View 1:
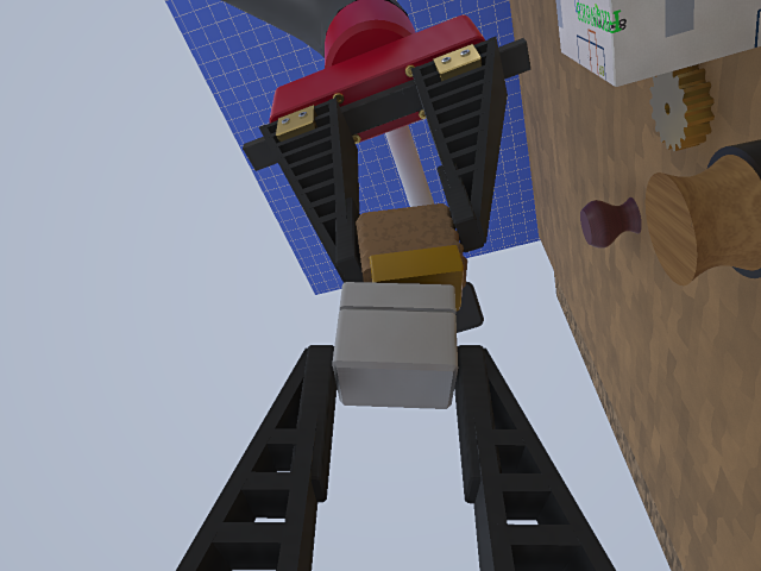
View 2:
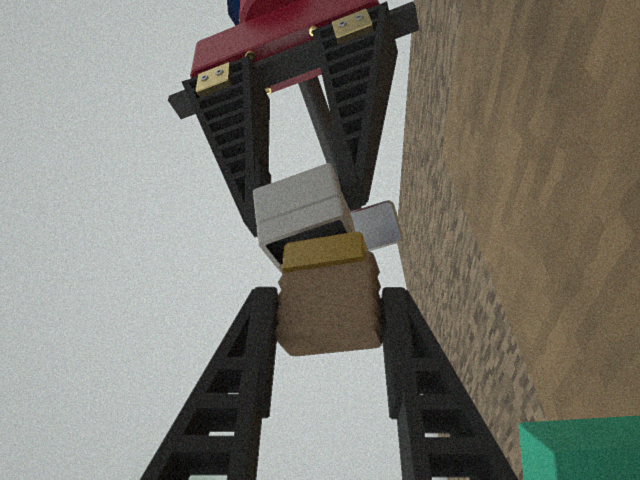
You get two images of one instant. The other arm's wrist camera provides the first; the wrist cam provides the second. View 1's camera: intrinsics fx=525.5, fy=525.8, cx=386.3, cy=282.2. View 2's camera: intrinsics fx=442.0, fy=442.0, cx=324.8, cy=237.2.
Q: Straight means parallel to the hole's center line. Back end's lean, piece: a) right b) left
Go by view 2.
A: b
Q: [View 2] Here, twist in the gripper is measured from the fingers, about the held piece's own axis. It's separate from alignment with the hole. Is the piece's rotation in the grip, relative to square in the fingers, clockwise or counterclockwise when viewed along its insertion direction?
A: Counterclockwise
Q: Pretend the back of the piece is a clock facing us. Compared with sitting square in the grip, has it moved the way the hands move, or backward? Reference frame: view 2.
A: It has moved backward, 15.5°.
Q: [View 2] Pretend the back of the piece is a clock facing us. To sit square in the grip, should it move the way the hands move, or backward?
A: It should move the way the hands move, 15.5°.
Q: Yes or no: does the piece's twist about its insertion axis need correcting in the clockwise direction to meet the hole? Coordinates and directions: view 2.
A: No
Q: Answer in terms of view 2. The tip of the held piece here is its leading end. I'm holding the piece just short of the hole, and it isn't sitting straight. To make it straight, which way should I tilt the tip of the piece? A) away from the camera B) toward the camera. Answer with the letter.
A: B
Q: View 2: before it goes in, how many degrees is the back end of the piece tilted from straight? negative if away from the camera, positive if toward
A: +1.5°
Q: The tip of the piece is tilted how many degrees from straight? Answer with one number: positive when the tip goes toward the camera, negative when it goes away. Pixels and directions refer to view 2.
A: -1.5°
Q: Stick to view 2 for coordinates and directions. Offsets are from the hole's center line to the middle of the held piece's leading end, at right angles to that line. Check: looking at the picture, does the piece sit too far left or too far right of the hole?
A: Too far right
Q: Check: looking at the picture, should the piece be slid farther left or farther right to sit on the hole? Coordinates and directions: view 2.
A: Farther left
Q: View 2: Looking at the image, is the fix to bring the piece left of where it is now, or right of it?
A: The fix is to bring it left.
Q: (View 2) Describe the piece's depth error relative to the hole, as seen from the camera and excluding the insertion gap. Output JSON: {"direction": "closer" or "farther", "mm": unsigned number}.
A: {"direction": "closer", "mm": 1.9}
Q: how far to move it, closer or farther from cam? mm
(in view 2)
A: farther, 1.9 mm
